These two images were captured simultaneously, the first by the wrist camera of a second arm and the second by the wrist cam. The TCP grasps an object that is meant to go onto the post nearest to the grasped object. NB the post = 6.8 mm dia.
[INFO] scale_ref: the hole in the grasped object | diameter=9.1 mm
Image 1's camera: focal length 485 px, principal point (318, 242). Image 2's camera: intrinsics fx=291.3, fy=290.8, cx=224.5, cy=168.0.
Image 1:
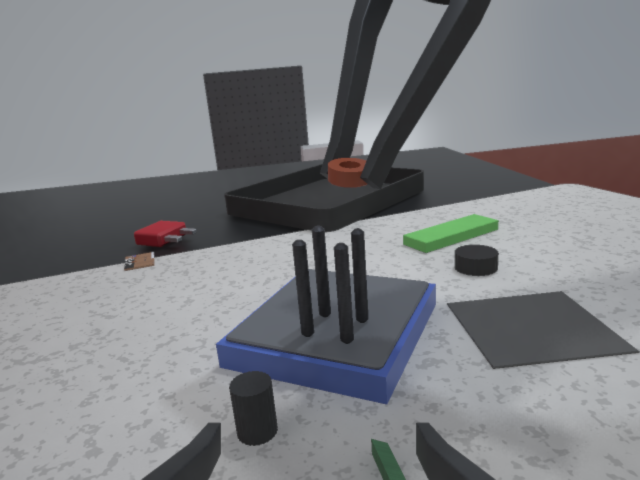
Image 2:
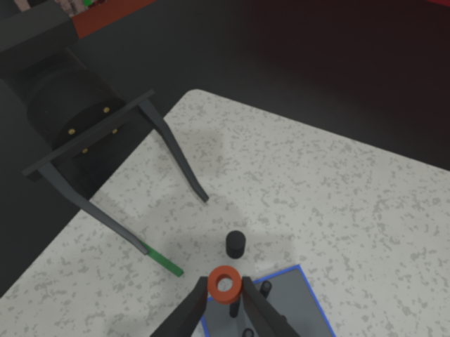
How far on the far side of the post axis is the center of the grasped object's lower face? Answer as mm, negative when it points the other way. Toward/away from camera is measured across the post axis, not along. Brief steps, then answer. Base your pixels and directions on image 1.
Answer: Image 1: leading end at (349, 179), post at (340, 243)
Image 2: leading end at (226, 286), post at (235, 297)
Let g be the gap along the axis, d the offset away from image 1's camera, and s the offset to the right in image 1
s ≈ 5.6 mm
In image 1 it looks 27.2 mm out along the axis: 0.94 g + 0.34 d = 27.2
In image 2 it looks -5.8 mm across the axis (right is positive): 0.78 d - 0.63 s = -5.8
Solving: g = 30.0 mm, d = -2.9 mm
Answer: -2.9
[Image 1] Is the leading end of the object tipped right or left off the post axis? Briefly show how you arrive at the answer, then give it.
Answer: Leading end at (349, 179)
10 mm back along its center line: (350, 157)
If it were straight, that would be at (347, 156)
The difference has a component of 2.0 px right
At about 2.37 px/mm, that's 2.0 / 2.37 = 0.8 mm
Its tail end leans asin(0.8 / 10) = 5° that way, so its leading end points left
Answer: left
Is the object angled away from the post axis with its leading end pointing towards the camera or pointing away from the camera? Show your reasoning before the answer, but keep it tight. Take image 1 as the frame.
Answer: If it were straight, the object would be seen about 78° from end-on
It's seen about 69° from end-on
Its tail end leans 78 - 69 = 9° towards the camera, so its leading end points away from the camera
Answer: away
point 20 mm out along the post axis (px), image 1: (337, 201)
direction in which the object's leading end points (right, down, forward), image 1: [0.00, 0.88, 0.47]
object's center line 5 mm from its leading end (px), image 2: (224, 283)
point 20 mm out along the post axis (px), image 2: (236, 288)
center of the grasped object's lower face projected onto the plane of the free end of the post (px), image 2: (225, 299)
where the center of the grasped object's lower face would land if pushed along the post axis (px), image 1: (353, 245)
